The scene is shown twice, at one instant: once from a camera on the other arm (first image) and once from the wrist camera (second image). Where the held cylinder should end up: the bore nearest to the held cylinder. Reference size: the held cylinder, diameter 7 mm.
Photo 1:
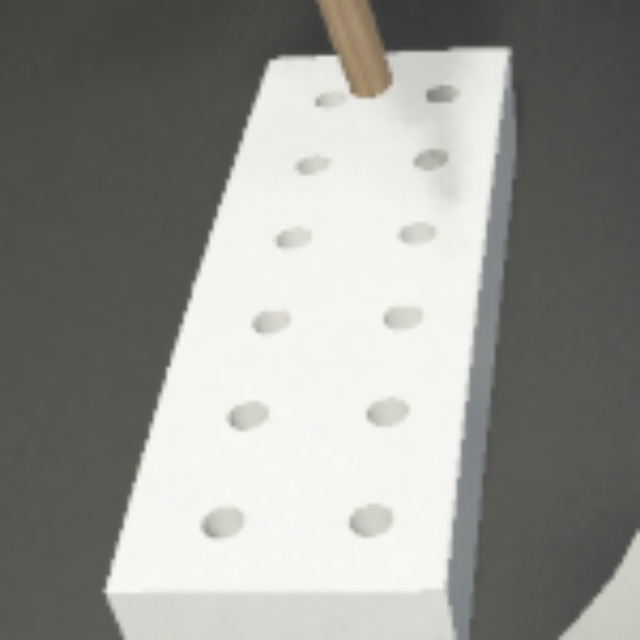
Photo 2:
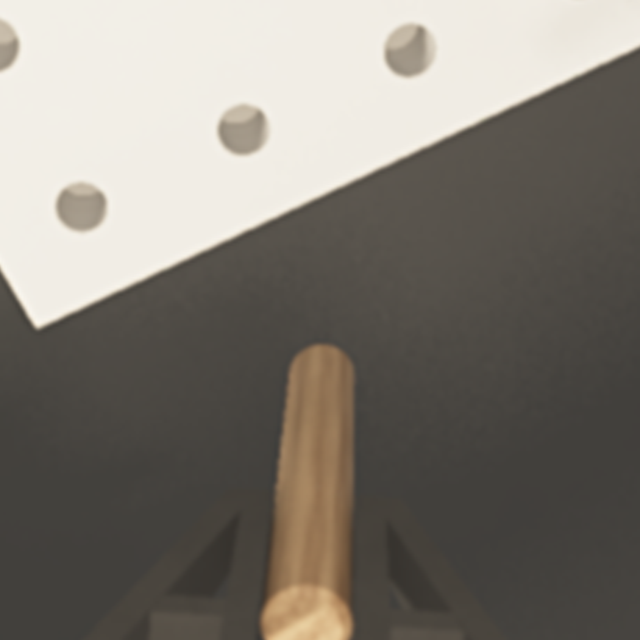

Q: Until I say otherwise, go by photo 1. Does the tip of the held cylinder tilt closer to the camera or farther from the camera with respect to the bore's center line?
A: farther
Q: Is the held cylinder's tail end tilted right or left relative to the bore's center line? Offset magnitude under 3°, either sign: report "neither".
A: left
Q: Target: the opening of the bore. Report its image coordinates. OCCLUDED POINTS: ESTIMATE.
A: (387,411)
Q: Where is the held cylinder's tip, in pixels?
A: (372,87)
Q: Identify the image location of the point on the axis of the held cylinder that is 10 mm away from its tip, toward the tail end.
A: (355,36)
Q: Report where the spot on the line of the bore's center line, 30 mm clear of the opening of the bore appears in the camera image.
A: (364,284)
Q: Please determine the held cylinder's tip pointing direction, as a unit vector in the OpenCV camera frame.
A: [0.13, 0.59, 0.80]
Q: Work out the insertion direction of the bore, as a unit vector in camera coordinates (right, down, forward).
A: [0.00, 0.68, 0.74]
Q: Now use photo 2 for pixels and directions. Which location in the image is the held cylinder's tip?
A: (322,372)
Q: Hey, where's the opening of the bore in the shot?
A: (244,130)
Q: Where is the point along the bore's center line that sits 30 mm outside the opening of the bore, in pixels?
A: (263,201)
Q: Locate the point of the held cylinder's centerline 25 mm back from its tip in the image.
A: (316,468)
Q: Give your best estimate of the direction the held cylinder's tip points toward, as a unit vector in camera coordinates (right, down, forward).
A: [0.04, -0.42, 0.91]
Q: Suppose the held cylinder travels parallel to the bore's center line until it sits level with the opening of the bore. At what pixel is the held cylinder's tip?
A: (264,168)
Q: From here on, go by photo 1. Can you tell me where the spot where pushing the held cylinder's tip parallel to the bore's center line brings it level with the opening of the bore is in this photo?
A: (422,409)
